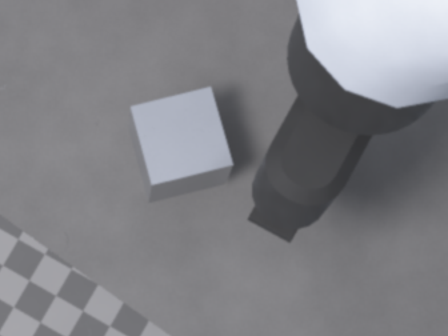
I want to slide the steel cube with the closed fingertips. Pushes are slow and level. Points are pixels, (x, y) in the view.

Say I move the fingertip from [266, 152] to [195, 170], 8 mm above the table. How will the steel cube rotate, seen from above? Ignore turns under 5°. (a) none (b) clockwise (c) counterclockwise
b
